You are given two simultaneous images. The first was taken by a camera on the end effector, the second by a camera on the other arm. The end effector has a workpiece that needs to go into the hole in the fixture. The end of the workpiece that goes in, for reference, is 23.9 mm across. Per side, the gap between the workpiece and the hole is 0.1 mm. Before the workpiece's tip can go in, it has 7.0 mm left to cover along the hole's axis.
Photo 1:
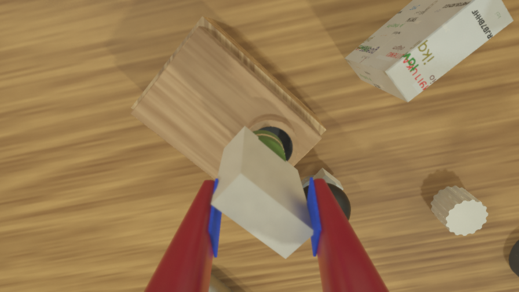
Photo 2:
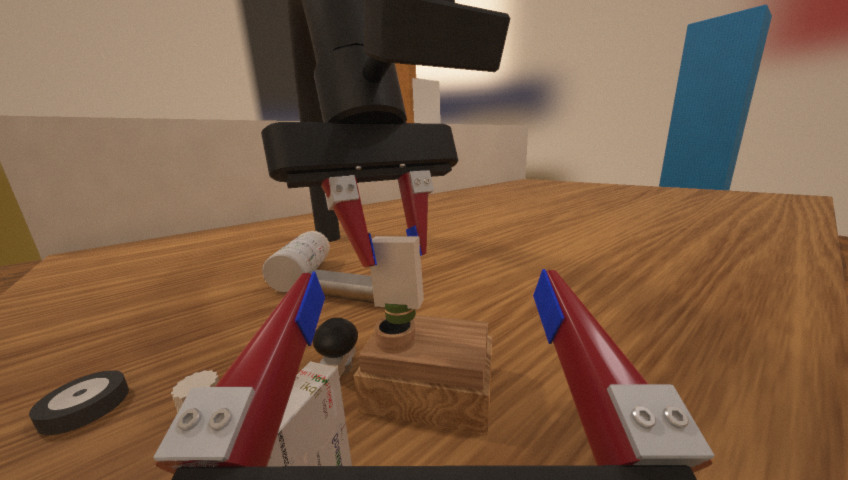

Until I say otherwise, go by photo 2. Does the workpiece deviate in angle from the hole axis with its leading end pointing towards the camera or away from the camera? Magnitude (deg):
Towards, 1°
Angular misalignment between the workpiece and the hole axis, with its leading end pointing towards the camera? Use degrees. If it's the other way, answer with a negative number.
1
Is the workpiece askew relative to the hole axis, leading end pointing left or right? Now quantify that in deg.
Right, 1°
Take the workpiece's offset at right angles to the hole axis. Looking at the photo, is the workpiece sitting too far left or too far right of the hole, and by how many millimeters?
Too far right, 5.3 mm
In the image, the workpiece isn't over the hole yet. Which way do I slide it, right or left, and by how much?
Left, 5.3 mm
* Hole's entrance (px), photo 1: (270, 148)
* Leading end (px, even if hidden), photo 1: (260, 150)
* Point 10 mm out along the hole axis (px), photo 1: (270, 154)
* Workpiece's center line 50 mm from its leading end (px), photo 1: (263, 199)
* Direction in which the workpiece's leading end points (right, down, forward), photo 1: [-0.02, -0.36, 0.93]
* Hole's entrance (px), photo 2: (394, 325)
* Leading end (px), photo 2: (400, 316)
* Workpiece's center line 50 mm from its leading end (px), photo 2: (395, 256)
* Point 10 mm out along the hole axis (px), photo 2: (393, 314)
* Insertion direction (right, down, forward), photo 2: [0.04, 0.96, 0.29]
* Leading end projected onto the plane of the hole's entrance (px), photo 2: (401, 324)
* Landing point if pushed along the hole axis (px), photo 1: (260, 146)
